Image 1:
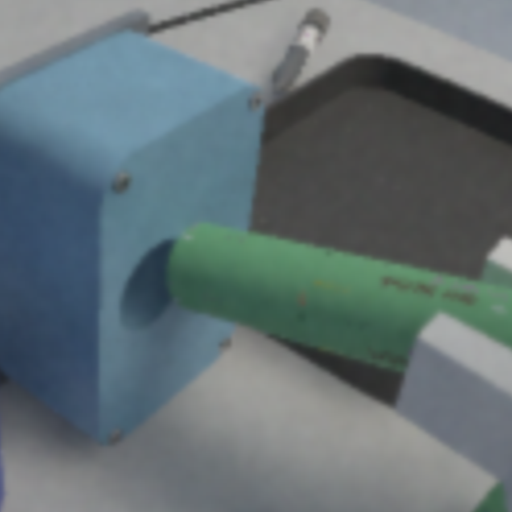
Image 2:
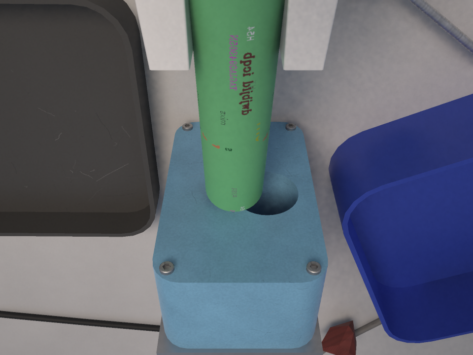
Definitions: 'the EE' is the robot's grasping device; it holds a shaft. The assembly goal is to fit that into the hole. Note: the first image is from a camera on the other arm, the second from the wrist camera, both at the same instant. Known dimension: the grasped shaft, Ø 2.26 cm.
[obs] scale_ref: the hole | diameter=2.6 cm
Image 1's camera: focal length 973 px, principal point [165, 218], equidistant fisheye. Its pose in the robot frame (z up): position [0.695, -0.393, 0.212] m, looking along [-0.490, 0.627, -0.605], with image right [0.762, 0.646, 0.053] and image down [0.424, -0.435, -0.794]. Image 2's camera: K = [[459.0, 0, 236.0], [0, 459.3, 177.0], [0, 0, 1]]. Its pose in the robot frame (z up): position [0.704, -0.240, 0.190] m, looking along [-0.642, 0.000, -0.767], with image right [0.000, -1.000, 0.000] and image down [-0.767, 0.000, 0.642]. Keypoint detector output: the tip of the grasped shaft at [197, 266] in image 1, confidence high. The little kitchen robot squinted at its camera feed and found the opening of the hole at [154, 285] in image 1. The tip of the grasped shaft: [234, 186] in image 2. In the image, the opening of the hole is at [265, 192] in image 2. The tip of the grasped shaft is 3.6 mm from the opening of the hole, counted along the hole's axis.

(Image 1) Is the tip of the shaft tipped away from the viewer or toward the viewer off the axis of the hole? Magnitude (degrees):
away, 14°
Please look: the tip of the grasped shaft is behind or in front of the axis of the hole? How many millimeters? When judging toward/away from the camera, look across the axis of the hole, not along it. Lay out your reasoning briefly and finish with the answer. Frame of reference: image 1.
Image 1: tip at [197, 266], hole at [154, 285]
Image 2: tip at [234, 186], hole at [265, 192]
Let g be the gap along the axis, d the offset away from image 1's camera, and s the offset downward in image 1
s ≈ -9.6 mm
In image 1 it looks 6.9 mm out along the axis: 0.88 g + 0.47 d + 0.01 s = 6.9
In image 2 it looks -12.5 mm across the axis (right is positive): -0.74 d + 0.67 s = -12.5
Solving: g = 3.6 mm, d = 8.2 mm
Final answer: behind, 8.2 mm
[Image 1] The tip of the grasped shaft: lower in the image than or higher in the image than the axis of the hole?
higher
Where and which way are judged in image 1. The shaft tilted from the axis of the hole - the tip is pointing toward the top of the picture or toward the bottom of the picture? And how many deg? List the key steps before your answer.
Tip at [197, 266]
50 mm back along its center line: [366, 309]
If it were straight, that would be at [363, 361]
The difference has a component of 44.6 px toward the top of the picture
At about 4.38 px/mm, that's 44.6 / 4.38 = 10.2 mm
Its back end leans asin(10.2 / 50) = 12° that way, so its tip points toward the bottom of the picture
Final answer: down, 12°
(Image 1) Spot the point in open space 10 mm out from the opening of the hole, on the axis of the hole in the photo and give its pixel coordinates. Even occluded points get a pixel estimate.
[185, 304]
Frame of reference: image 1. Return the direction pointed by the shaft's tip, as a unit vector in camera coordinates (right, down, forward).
[-0.73, -0.16, 0.66]
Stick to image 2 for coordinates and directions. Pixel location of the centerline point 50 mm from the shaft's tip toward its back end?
[235, 100]
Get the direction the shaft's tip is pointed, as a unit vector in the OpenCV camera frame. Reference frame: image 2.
[-0.01, 0.53, 0.85]
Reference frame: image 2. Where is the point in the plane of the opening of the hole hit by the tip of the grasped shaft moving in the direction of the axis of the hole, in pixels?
[234, 193]
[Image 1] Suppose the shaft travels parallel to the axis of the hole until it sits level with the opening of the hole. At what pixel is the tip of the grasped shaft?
[186, 260]
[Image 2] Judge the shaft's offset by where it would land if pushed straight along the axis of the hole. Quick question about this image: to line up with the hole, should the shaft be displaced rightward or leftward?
It should be displaced rightward.
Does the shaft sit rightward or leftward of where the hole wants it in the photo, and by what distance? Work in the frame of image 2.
Leftward, 12.5 mm
